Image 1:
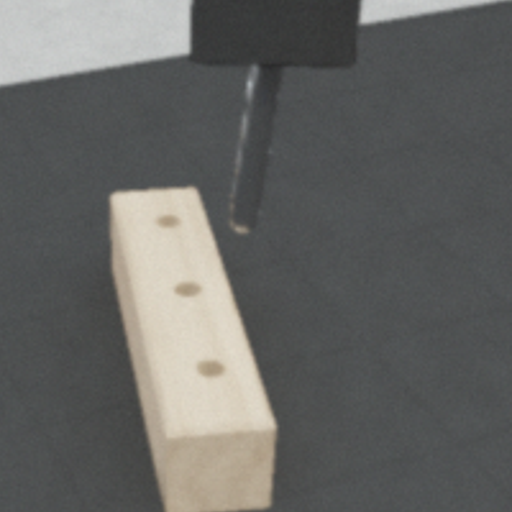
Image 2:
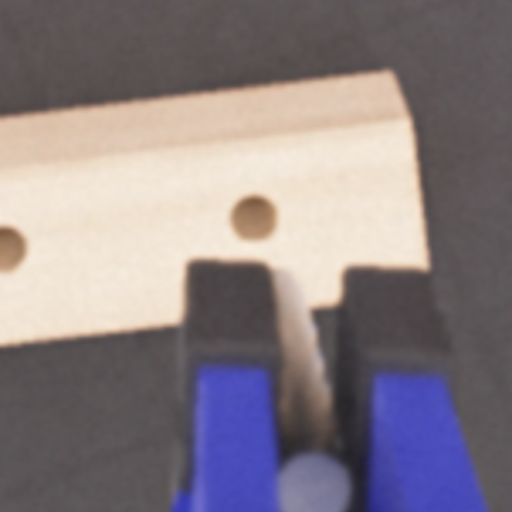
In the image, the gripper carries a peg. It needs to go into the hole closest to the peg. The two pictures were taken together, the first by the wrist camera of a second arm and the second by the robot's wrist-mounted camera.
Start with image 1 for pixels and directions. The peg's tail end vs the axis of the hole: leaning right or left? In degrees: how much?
5 degrees right
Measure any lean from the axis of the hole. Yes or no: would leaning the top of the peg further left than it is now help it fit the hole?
yes
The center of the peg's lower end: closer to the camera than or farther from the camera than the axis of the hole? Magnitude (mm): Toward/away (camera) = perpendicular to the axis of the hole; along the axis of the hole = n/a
0.5 mm closer
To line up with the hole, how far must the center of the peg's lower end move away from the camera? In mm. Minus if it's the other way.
+0.5
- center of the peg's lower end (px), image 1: (241, 229)
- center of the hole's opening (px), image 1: (210, 368)
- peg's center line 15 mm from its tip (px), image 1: (255, 139)
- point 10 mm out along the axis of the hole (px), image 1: (212, 318)
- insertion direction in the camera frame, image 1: [-0.01, 0.74, 0.68]
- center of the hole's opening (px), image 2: (254, 219)
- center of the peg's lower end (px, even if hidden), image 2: (275, 285)
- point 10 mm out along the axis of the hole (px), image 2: (257, 257)
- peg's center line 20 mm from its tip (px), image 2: (290, 365)
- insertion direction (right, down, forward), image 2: [0.01, -0.12, 0.99]
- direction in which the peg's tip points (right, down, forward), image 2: [0.00, -0.03, 1.00]
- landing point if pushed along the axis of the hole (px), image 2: (262, 180)
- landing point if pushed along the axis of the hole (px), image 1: (234, 370)
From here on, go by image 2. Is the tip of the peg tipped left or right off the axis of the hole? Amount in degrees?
1 degree left
